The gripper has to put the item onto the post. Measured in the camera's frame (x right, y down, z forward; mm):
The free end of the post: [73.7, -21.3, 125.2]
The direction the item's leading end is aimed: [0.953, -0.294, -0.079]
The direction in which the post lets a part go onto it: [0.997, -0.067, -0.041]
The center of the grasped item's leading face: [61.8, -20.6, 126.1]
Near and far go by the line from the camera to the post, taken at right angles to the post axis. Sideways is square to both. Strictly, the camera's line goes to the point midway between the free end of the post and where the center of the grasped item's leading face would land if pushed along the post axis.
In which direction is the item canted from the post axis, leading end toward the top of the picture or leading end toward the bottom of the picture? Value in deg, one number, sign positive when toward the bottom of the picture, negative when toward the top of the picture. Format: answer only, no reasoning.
-13.4
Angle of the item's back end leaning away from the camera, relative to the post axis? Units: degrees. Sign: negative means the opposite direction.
0.6
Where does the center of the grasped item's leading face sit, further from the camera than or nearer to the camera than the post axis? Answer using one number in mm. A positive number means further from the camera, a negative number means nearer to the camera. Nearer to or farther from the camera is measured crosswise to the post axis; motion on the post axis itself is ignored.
0
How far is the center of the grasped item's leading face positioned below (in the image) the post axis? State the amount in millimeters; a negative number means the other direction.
0
